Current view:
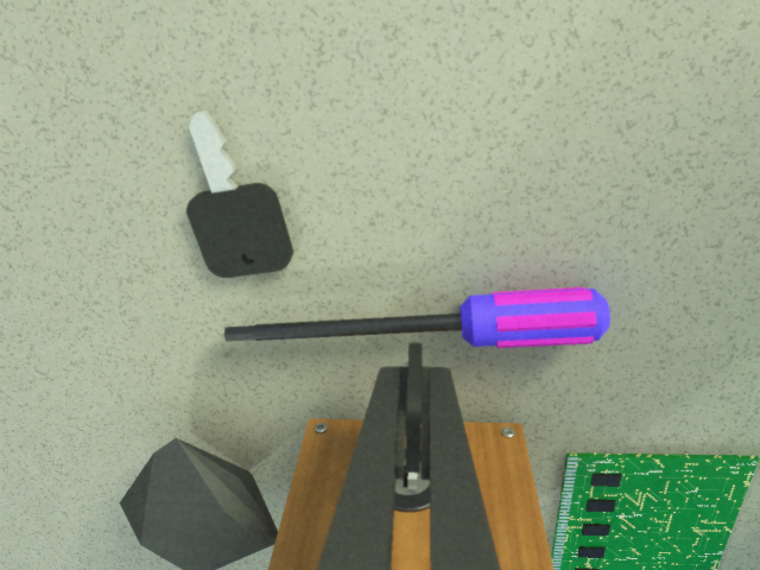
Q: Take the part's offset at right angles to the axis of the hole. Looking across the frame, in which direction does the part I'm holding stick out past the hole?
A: To the right.

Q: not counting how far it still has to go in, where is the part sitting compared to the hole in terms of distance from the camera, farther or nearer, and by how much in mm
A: nearer, 3.9 mm

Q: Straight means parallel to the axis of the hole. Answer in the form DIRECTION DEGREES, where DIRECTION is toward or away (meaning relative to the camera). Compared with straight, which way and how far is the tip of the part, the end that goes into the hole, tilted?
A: away 7

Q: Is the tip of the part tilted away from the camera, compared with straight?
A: Yes
